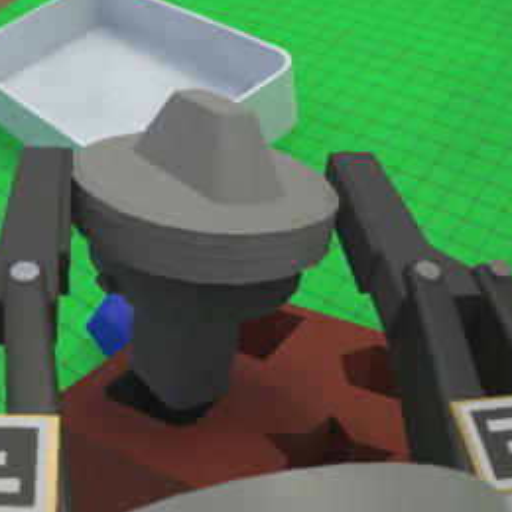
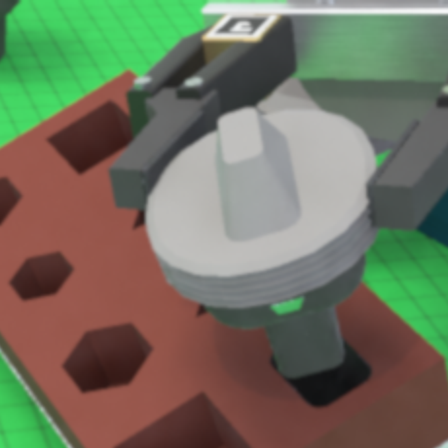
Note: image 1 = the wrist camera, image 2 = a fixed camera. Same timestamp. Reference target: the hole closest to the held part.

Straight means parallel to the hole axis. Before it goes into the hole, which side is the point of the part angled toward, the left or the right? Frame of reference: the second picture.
It's angled toward the right.
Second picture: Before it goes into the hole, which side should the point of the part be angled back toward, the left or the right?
It should be angled back toward the left.
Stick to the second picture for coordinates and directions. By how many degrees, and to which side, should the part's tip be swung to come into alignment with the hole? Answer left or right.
2 degrees, left
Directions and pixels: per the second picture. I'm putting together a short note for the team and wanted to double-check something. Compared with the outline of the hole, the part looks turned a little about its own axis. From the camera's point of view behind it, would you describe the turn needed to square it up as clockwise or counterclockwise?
Counterclockwise
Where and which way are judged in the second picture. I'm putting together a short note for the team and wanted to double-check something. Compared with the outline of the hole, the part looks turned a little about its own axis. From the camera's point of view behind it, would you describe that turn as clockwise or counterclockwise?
Clockwise
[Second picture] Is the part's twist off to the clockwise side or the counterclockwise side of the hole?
clockwise
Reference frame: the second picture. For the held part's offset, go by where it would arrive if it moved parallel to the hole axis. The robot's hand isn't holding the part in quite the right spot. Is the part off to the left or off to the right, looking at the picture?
It's off to the left.
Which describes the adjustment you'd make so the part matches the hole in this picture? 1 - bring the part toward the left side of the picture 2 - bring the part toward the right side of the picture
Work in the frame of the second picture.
2
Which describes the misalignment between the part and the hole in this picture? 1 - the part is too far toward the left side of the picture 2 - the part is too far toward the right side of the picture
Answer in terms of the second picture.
1
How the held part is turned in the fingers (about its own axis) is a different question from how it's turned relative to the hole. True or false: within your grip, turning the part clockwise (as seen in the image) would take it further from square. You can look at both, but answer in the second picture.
False
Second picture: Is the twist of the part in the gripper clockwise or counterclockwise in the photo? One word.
counterclockwise
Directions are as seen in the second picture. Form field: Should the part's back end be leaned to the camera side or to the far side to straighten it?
The back end should be leaned 3° to the camera side.
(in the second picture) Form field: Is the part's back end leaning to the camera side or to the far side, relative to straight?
The back end leans 3° to the far side.
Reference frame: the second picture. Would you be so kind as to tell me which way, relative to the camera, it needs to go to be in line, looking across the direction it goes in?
Toward the camera
